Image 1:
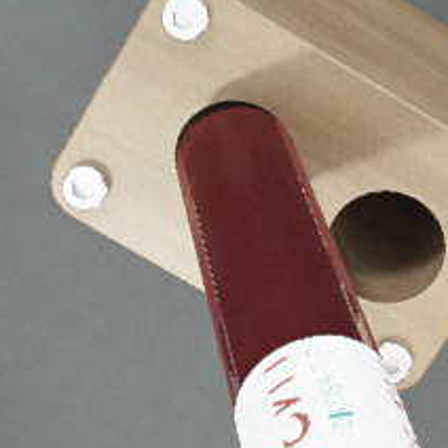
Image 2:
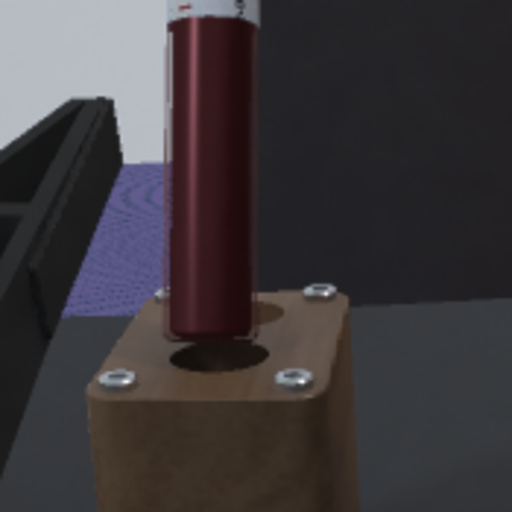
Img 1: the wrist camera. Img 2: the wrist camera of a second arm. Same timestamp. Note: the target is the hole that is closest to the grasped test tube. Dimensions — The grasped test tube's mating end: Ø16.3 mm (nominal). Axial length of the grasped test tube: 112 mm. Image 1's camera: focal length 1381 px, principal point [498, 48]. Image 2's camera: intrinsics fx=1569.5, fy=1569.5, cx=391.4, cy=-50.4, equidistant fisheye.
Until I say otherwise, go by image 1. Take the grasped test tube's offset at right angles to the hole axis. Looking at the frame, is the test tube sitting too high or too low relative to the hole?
Too high

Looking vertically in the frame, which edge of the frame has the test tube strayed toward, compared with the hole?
The top edge

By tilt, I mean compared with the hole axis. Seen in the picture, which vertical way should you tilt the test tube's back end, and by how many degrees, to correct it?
Up, 11.6°

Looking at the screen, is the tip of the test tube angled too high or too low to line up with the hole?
Too high

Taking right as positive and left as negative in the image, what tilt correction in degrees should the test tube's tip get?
18.2°

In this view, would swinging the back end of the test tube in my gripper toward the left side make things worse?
No

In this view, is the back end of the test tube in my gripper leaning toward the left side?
No
